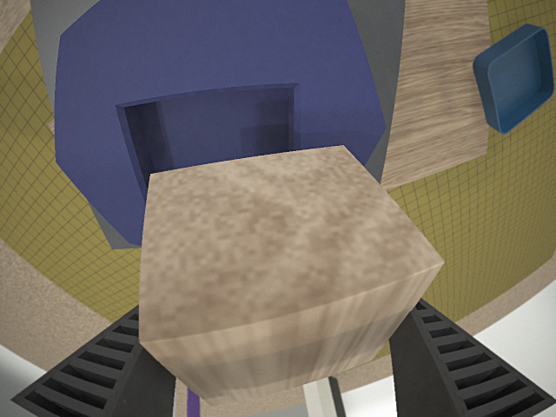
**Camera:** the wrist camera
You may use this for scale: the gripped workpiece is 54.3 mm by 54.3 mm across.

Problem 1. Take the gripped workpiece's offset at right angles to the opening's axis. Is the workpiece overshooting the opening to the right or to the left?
right
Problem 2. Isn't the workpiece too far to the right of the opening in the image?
Yes
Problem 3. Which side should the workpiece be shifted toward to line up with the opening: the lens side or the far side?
the lens side
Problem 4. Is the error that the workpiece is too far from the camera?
Yes
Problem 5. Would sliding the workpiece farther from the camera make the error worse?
Yes
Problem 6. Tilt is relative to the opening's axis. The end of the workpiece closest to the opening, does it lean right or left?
It leans left.
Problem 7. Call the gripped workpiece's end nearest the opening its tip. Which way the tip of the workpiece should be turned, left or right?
It should be turned to the right.
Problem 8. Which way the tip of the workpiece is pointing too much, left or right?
It points too much to the left.
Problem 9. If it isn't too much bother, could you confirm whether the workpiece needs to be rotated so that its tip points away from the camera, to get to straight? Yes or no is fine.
Yes
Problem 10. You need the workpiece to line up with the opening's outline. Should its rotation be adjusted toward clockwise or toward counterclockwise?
It should be adjusted toward counterclockwise.
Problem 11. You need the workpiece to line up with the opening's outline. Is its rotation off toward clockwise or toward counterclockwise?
It's off toward clockwise.
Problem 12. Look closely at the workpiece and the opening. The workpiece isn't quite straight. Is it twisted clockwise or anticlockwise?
clockwise
